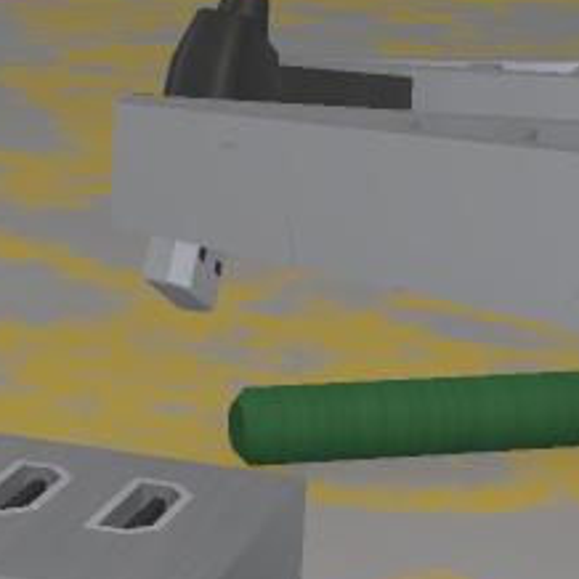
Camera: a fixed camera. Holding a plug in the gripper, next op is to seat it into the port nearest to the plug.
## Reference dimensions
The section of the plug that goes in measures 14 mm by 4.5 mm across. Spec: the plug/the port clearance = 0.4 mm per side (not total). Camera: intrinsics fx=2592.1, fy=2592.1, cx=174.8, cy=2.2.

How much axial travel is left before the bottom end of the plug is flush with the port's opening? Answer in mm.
22.9 mm
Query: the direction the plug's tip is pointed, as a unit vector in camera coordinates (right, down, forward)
[-0.21, 0.94, -0.27]
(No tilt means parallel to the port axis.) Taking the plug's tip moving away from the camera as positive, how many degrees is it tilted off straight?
-24.3°
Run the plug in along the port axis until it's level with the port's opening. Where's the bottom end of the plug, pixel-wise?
(170, 512)
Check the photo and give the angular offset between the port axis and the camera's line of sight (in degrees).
70.8°
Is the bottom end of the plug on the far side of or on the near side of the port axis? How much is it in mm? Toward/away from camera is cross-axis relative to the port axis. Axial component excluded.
near side, 1.2 mm
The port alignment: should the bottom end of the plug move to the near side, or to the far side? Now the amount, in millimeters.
far side, 1.2 mm
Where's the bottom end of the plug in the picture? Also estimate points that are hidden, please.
(181, 297)
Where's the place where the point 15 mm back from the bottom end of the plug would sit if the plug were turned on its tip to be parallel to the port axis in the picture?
(187, 154)
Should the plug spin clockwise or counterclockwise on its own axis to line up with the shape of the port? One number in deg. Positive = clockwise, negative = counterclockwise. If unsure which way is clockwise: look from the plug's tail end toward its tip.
-1.3
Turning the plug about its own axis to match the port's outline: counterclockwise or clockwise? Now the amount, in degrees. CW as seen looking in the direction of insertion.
counterclockwise, 1.3°
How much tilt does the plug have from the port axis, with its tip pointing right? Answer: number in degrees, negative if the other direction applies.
-9.6
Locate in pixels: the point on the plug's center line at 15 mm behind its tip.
(211, 158)
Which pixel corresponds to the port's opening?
(143, 506)
